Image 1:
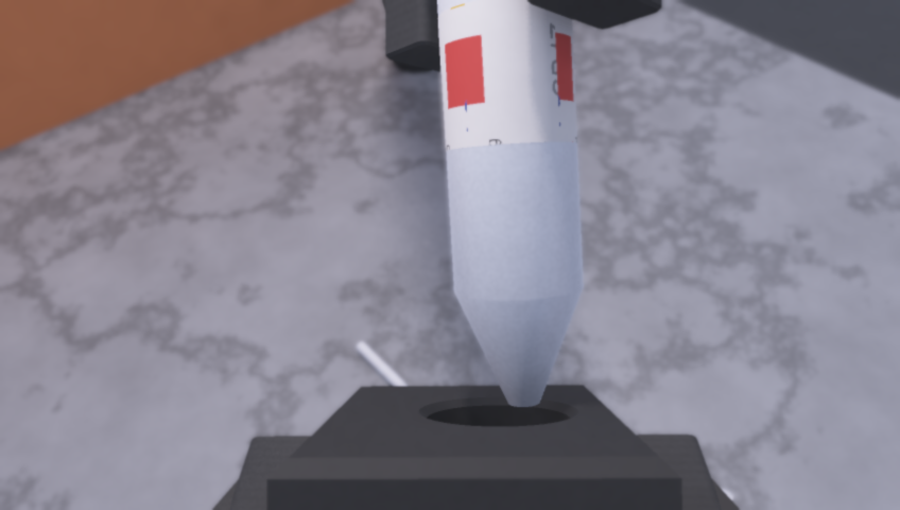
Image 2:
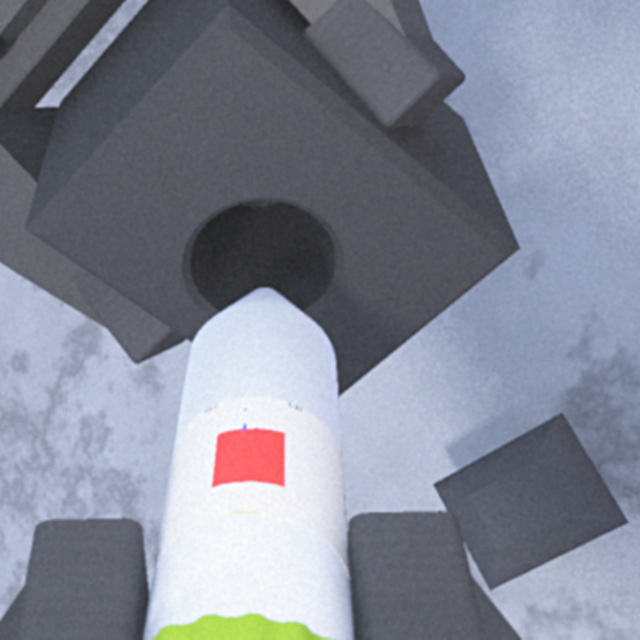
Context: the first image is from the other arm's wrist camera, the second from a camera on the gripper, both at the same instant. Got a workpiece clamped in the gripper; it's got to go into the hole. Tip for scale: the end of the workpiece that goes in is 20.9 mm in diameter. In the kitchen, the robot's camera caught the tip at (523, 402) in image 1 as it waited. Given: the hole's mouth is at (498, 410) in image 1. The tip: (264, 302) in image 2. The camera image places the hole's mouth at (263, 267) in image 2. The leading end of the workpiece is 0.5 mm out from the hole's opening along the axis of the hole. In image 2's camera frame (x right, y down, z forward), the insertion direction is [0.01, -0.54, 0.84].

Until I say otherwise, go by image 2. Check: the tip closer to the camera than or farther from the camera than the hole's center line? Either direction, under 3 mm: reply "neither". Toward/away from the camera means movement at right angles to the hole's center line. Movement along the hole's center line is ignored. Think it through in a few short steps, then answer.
Image 2: tip at (264, 302), hole at (263, 267)
Image 1: tip at (523, 402), hole at (498, 410)
Let g be the gap along the axis, d the offset away from image 2's camera, and s the offset to the right in image 2
s ≈ -0.1 mm
In image 2 it looks 5.5 mm out along the axis: 0.56 g + 0.83 d = 5.5
In image 1 it looks 1.3 mm out along the axis: 0.98 g + 0.13 d + 0.12 s = 1.3
Solving: g = 0.5 mm, d = 6.3 mm
Answer: Farther
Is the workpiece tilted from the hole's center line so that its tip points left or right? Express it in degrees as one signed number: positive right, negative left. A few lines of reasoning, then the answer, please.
Tip at (264, 302)
50 mm back along its center line: (254, 513)
If it were straight, that would be at (281, 550)
The difference has a component of 23.8 px left
At about 8.56 px/mm, that's 23.8 / 8.56 = 2.8 mm
Its tail end leans asin(2.8 / 50) = 3° that way, so its tip points right
Answer: +3
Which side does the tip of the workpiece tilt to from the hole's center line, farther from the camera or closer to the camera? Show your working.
Tip at (264, 302)
50 mm back along its center line: (254, 513)
If it were straight, that would be at (281, 550)
The difference has a component of 35.6 px closer to the camera
At about 5.94 px/mm, that's 35.6 / 5.94 = 6.0 mm
Its tail end leans asin(6.0 / 50) = 7° that way, so its tip points farther from the camera
Answer: Farther
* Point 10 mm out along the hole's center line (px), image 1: (497, 346)
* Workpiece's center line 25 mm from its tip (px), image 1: (516, 250)
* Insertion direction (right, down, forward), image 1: [0.01, 1.00, -0.04]
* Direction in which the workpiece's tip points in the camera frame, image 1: [0.06, 1.00, 0.08]
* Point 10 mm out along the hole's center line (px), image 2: (265, 305)
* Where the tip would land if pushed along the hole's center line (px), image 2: (264, 300)
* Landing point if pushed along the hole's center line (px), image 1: (524, 405)
